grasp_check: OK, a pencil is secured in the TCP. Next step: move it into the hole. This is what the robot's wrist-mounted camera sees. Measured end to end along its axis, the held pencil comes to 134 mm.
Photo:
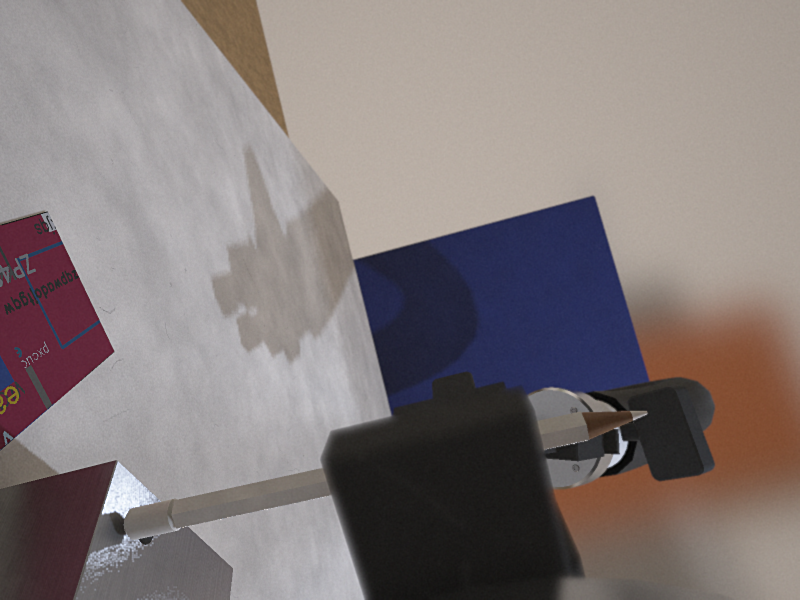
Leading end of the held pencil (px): [130, 524]
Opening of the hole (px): [145, 528]
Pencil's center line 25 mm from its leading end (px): [222, 504]
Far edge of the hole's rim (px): [154, 526]
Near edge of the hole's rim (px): [136, 530]
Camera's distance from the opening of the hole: 17.9 cm
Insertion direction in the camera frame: [-0.97, 0.25, 0.07]
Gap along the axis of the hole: 2 mm
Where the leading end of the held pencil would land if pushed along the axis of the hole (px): [124, 525]
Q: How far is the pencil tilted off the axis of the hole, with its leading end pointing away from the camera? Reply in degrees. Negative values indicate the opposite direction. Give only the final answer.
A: -0.5
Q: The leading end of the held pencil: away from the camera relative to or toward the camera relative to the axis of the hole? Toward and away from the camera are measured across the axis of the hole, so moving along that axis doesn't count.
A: Toward
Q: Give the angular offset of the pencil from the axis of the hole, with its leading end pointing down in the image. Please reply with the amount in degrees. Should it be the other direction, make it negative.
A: -1.2
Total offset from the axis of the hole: 9 mm
